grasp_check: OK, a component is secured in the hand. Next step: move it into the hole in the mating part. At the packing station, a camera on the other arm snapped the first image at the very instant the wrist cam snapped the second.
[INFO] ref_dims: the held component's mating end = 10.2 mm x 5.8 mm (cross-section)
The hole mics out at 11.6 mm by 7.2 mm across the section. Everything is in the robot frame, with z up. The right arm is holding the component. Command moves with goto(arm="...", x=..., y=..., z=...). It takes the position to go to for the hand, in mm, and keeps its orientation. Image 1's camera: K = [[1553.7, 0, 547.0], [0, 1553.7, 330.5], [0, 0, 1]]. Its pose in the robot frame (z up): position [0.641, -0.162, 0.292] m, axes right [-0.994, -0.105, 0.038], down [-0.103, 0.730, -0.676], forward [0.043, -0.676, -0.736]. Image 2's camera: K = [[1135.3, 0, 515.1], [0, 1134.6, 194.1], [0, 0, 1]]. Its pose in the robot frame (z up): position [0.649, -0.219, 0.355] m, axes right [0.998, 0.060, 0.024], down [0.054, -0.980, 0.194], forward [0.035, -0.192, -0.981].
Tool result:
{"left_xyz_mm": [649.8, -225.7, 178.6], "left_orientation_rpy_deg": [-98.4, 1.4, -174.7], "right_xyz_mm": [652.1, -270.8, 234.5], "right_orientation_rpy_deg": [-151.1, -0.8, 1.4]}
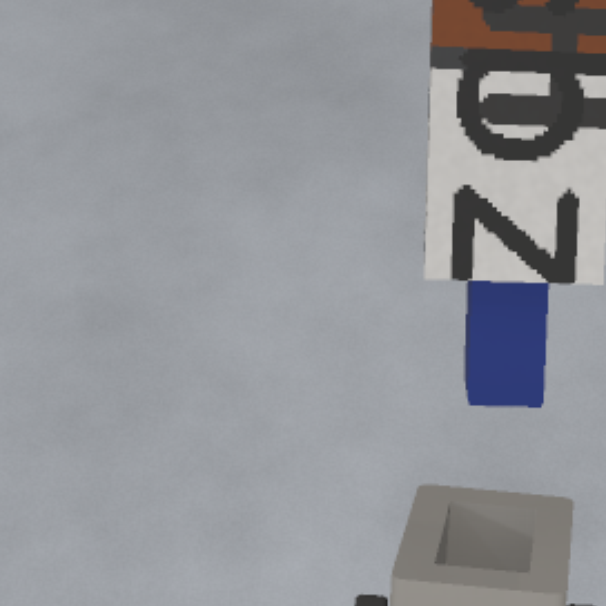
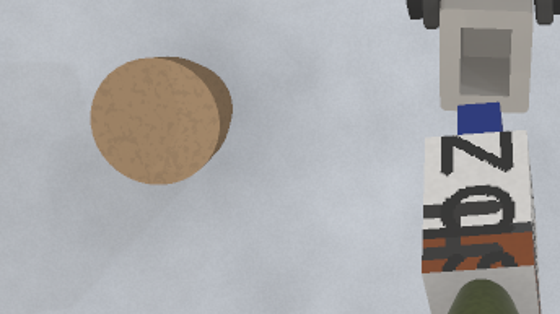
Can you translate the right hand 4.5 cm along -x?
goto(arm="right", x=607.1, y=-270.8, z=234.5)
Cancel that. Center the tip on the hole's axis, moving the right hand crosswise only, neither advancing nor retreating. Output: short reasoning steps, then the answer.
Now at [652.1, -270.8, 234.5]
Move by [-0.1, 3.2, 1.8]
x: 652.1 - 0.1 = 652.0
y: -270.8 + 3.2 = -267.6
z: 234.5 + 1.8 = 236.3
Final answer: goto(arm="right", x=652.0, y=-267.6, z=236.3)
